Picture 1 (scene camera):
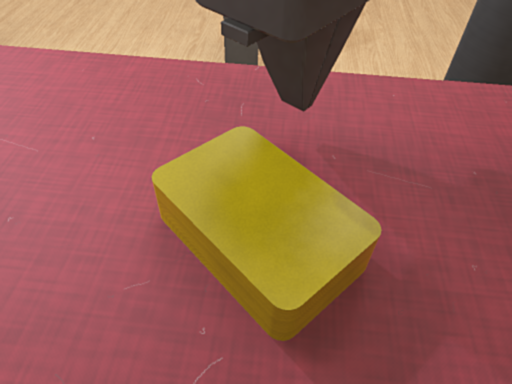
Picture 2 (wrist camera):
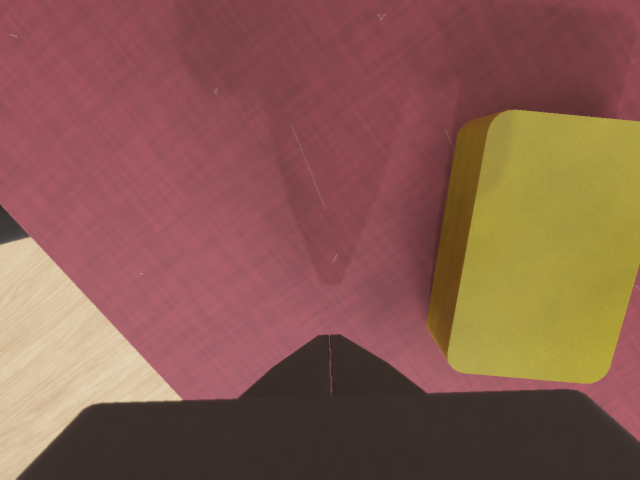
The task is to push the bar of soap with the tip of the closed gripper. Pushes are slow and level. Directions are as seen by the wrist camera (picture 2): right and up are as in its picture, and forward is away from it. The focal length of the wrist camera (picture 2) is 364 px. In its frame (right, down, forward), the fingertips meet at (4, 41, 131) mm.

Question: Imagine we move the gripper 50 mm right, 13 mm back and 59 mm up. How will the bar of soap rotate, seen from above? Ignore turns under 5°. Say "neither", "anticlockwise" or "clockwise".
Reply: clockwise

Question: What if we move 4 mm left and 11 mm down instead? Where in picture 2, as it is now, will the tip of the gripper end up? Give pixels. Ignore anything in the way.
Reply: (320, 382)

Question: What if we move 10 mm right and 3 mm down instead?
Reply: (356, 362)
